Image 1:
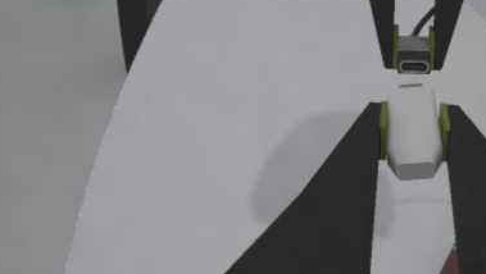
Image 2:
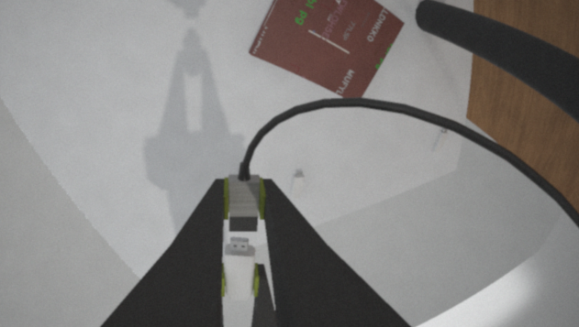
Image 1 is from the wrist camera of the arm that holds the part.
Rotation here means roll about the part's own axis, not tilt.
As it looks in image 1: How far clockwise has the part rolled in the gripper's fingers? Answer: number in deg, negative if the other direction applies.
-7
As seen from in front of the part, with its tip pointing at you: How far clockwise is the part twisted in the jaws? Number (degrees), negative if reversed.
7
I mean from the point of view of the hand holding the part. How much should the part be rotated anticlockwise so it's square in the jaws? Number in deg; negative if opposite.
-7
